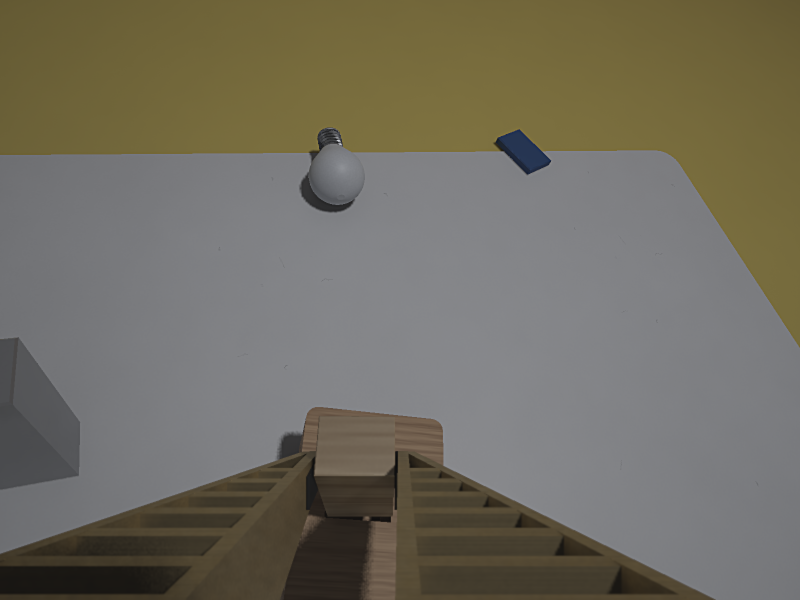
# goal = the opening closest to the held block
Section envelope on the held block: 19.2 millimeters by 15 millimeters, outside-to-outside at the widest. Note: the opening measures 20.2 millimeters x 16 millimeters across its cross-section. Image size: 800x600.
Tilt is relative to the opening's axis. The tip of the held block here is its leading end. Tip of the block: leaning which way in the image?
Right
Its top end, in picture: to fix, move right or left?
right
